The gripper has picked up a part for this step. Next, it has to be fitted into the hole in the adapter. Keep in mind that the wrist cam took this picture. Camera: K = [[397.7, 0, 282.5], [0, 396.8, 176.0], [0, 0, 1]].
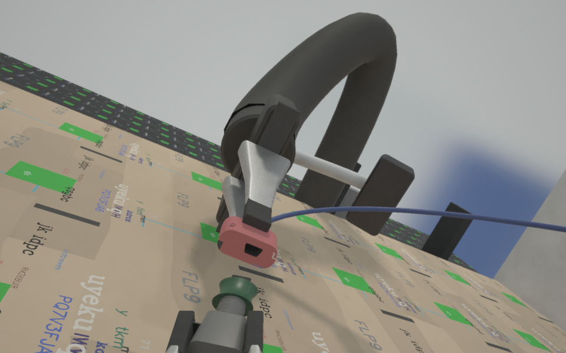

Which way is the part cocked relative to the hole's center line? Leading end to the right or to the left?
Right

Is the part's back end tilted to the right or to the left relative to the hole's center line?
Left

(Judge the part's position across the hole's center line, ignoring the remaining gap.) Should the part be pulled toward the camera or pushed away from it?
pulled

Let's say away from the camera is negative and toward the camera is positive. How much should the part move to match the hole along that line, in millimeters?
+1.5 mm

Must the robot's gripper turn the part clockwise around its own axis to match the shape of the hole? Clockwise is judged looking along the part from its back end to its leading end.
Yes

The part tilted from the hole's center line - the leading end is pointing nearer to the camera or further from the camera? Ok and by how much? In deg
Further, 3°
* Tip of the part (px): (241, 280)
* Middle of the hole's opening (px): (252, 250)
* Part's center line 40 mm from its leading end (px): (221, 338)
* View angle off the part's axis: 34°
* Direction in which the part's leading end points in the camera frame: [0.09, -0.29, 0.95]
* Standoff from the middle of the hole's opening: 25.5 mm
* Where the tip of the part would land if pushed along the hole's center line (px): (244, 252)
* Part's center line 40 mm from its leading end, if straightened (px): (233, 343)
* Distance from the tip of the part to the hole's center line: 4.3 mm
